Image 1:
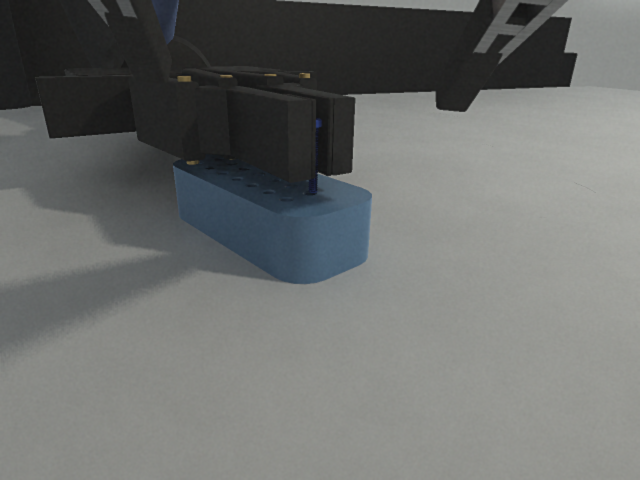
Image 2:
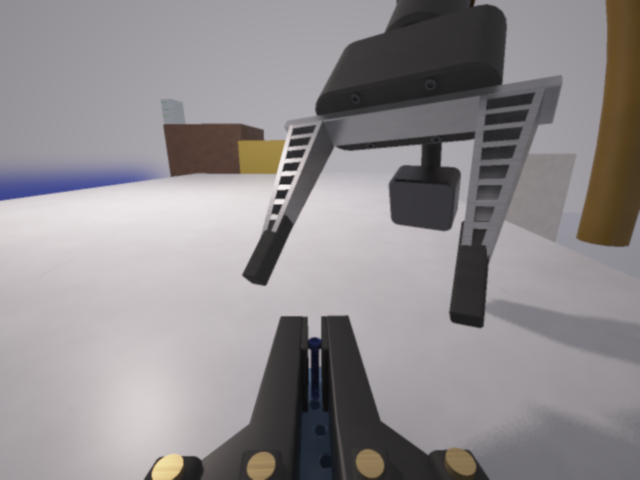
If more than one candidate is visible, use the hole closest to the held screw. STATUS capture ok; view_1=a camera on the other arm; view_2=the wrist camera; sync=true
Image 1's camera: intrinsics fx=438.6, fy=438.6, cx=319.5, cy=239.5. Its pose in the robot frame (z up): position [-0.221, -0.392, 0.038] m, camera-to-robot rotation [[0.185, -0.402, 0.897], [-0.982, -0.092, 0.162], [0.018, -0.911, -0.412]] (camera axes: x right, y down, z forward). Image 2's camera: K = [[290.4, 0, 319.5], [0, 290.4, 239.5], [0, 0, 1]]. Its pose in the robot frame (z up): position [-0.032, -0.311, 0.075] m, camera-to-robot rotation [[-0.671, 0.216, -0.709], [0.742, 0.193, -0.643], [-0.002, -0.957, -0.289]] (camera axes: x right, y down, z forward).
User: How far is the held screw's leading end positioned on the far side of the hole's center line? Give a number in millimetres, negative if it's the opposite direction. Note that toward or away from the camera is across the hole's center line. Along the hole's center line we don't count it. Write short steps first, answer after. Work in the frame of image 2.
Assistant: Image 2: lower end at [315, 396], hole at [315, 404]
Image 1: lower end at [312, 191], hole at [309, 193]
Let g be the gap along the axis, d the offset away from image 2's camera, and s the offset to the right in image 2
s ≈ 0.1 mm
In image 2 it looks 2.2 mm out along the axis: 0.69 g + 0.72 d = 2.2
In image 1 it looks 0.5 mm out along the axis: 0.95 g - 0.27 d - 0.16 s = 0.5
Solving: g = 1.1 mm, d = 2.0 mm
So: +2.0
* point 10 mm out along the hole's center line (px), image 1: [310, 162]
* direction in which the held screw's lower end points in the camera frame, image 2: [0.00, 0.96, 0.29]
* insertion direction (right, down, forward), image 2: [0.00, 0.96, 0.29]
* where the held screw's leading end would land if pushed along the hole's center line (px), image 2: [315, 399]
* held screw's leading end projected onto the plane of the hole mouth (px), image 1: [312, 194]
